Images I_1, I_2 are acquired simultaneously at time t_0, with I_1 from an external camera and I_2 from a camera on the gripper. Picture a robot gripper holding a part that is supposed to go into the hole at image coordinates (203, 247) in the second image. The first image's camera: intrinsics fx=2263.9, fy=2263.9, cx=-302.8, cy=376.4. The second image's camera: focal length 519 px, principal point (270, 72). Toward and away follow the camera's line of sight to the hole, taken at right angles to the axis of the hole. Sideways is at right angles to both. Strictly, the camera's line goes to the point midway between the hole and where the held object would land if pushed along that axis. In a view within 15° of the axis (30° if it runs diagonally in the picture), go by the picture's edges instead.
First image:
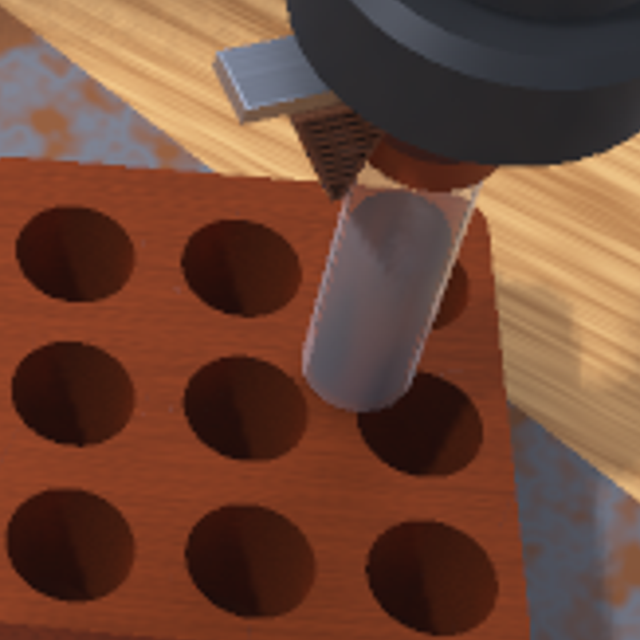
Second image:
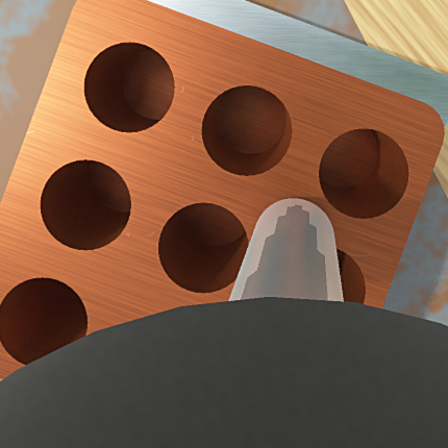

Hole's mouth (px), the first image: (245, 408)
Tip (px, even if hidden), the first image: (356, 366)
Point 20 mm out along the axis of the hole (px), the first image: (262, 366)
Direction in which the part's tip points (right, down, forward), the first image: [0.09, 0.51, 0.86]
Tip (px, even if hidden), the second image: (294, 237)
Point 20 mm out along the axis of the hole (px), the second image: (196, 269)
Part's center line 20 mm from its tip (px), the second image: (292, 257)
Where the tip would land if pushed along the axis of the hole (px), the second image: (293, 236)
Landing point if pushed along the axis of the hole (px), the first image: (355, 369)

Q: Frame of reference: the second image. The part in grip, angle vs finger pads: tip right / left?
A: Right

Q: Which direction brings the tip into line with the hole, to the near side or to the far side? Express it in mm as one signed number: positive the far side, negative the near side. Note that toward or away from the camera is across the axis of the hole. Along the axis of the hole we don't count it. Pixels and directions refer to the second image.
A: 7

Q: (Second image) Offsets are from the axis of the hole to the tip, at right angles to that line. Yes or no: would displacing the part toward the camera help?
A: No

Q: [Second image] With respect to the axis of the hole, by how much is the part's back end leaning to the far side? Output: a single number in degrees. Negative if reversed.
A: 0.5

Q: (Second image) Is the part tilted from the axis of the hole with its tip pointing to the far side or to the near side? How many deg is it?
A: 0.5° to the near side

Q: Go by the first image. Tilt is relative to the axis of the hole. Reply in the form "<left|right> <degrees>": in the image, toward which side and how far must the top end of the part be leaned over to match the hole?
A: right 3.9

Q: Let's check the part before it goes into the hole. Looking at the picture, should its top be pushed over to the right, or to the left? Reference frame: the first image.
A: Right
